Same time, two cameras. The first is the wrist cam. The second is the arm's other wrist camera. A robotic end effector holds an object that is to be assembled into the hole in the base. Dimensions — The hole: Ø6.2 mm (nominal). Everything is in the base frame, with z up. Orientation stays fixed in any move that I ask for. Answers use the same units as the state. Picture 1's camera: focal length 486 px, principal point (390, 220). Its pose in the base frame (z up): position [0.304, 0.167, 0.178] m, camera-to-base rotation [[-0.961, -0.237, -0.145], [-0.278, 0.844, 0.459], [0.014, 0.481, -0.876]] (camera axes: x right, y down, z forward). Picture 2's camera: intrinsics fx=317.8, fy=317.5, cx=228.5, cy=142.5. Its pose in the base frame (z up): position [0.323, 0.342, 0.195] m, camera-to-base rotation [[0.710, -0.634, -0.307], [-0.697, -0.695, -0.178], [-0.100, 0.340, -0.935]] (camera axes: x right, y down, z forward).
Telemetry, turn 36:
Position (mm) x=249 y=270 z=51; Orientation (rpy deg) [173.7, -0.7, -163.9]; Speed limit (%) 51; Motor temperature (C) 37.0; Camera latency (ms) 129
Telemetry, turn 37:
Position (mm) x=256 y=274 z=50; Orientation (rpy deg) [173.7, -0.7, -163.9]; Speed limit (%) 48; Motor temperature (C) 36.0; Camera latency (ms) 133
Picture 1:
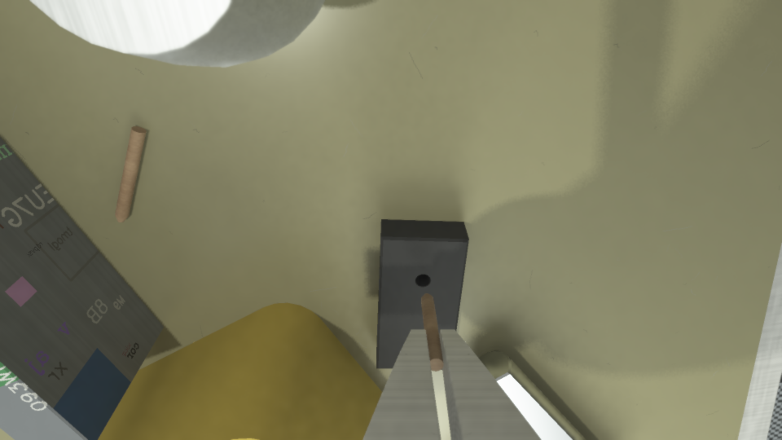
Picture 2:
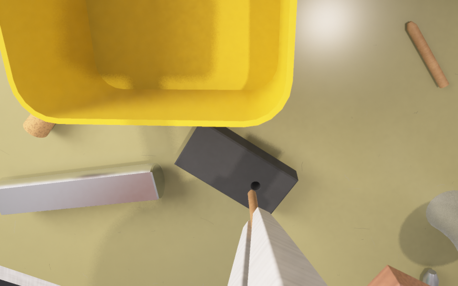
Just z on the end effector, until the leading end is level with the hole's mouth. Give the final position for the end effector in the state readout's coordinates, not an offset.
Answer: x=256 y=274 z=43
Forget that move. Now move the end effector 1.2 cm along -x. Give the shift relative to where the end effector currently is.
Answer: x=-12 y=0 z=0
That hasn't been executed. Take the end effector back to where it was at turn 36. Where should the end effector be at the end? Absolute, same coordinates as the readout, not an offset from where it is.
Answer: x=249 y=270 z=51
